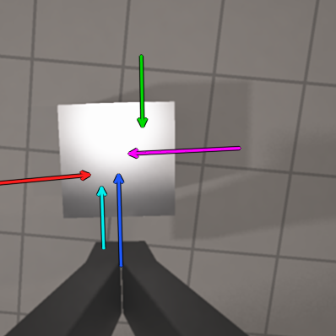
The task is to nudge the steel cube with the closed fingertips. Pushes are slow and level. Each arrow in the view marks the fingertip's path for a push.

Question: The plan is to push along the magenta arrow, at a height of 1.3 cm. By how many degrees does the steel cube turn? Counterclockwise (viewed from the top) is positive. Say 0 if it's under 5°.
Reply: 0
